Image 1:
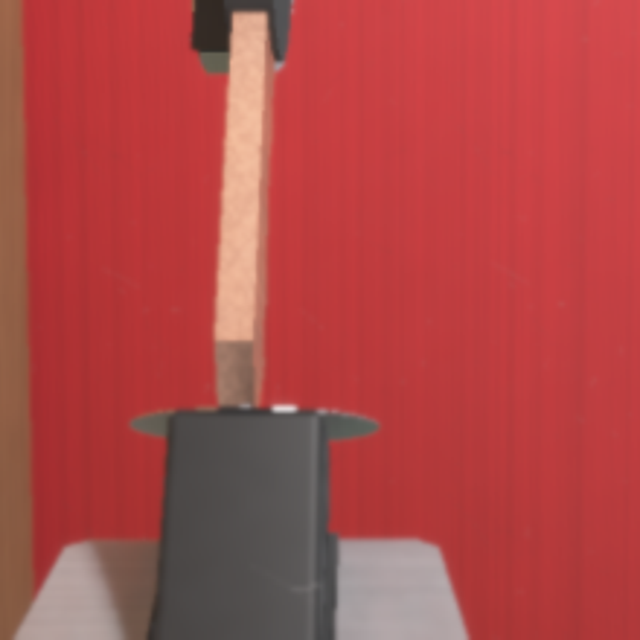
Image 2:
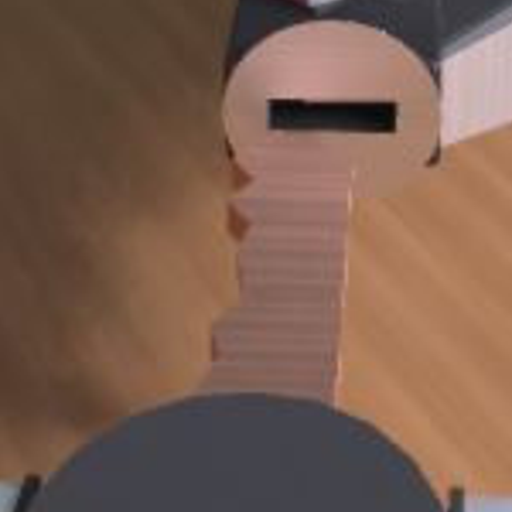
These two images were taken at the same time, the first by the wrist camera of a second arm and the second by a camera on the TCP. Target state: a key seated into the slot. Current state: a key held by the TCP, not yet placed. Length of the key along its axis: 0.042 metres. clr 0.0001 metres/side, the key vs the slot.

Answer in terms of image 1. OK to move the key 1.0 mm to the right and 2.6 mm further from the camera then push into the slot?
No. That move goes the wrong way. Shift the key 1.0 mm to the right and 2.6 mm nearer to the camera. Then slide it straight in.
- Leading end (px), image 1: [238, 407]
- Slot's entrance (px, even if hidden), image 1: [255, 427]
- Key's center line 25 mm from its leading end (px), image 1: [256, 17]
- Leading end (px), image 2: [291, 145]
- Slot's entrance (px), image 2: [332, 115]
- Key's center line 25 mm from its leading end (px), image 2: [249, 455]
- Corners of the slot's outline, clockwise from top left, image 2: [267, 98], [397, 101], [396, 132], [268, 130]
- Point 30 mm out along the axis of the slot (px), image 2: [295, 496]
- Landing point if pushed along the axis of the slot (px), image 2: [293, 131]
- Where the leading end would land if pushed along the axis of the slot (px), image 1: [237, 433]
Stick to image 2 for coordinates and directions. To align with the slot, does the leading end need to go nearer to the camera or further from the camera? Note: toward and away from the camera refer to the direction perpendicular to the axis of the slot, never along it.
Nearer
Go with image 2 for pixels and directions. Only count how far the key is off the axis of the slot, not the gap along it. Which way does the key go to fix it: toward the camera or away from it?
Toward the camera, 1.5 mm.
